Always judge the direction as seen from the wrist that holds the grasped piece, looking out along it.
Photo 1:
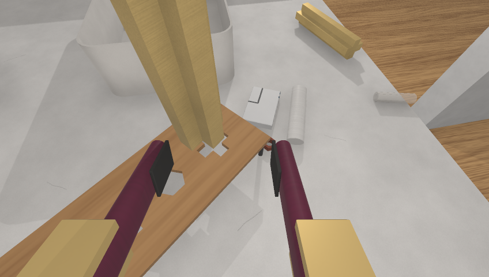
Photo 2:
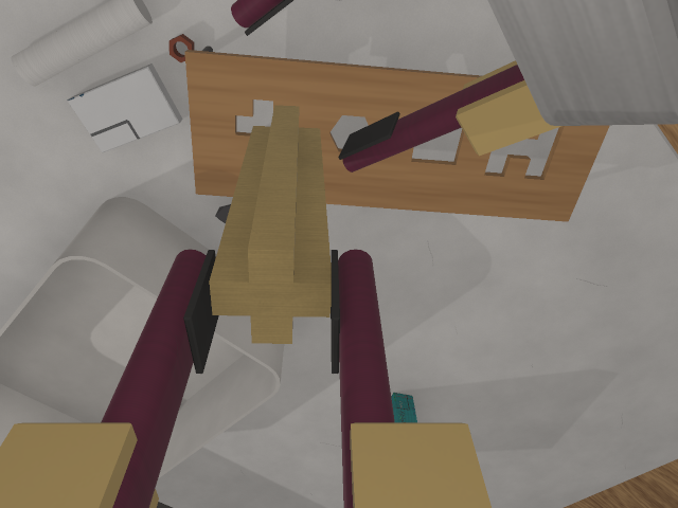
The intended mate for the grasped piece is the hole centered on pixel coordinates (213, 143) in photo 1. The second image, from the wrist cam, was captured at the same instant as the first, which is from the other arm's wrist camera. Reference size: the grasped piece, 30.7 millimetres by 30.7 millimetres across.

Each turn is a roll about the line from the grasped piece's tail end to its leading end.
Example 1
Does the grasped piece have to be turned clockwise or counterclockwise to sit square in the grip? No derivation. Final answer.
counterclockwise
